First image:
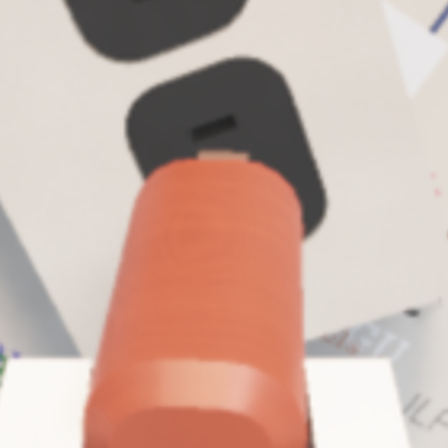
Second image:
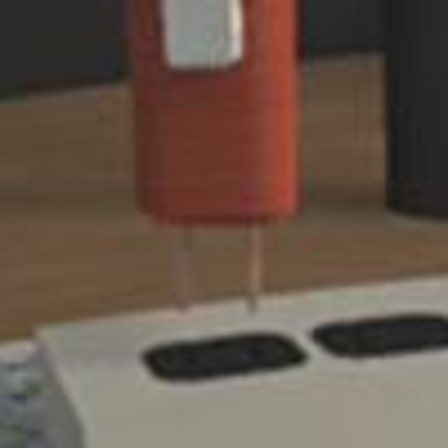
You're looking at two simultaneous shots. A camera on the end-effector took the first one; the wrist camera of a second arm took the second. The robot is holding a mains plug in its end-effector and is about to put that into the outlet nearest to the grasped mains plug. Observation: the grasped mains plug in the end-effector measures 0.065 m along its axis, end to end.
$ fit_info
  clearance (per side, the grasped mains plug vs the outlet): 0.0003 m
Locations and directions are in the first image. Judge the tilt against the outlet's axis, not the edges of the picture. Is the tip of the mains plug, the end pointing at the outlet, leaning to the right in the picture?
Yes
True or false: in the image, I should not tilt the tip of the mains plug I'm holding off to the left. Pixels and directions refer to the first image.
False
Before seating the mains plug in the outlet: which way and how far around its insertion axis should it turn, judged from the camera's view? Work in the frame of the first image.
counterclockwise 21.1°
